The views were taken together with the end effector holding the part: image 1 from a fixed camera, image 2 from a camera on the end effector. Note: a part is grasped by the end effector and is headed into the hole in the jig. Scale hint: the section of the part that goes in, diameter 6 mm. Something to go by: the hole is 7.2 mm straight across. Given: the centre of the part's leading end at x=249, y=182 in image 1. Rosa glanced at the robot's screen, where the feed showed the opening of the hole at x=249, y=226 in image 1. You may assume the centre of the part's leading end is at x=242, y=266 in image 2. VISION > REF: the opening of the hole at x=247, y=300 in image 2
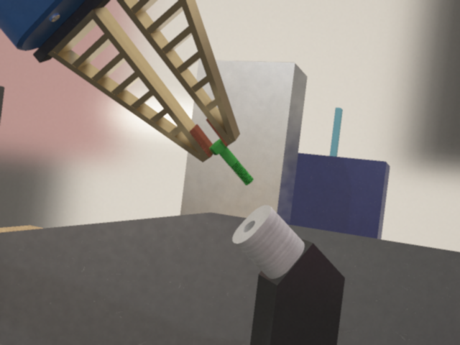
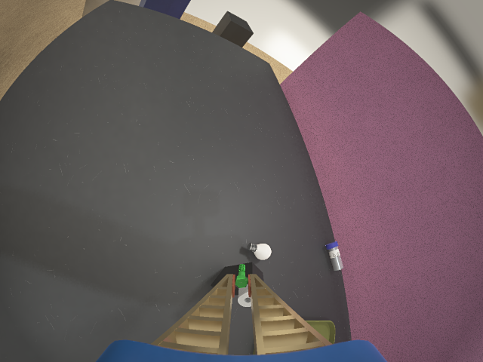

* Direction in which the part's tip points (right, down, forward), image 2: [0.02, -0.06, 1.00]
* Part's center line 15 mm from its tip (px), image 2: x=241, y=274
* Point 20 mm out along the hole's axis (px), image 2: x=247, y=313
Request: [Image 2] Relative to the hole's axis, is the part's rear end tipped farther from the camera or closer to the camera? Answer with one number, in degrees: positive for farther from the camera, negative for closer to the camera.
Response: -4
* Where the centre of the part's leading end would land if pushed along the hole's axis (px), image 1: x=251, y=184
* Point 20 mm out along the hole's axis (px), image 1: x=220, y=196
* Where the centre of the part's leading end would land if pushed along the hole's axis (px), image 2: x=242, y=265
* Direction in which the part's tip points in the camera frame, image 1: [0.63, 0.74, 0.24]
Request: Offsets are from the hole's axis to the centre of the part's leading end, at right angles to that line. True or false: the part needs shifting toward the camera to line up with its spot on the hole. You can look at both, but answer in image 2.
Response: False
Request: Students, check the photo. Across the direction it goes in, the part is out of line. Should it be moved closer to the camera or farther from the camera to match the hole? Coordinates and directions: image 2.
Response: Farther
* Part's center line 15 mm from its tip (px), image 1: x=232, y=161
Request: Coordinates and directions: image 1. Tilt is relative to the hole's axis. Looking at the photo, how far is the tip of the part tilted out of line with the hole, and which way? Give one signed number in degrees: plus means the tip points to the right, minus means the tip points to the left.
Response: -2°
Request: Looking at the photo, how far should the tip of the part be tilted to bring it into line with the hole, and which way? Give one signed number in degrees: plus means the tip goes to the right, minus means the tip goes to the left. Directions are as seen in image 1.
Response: 2°
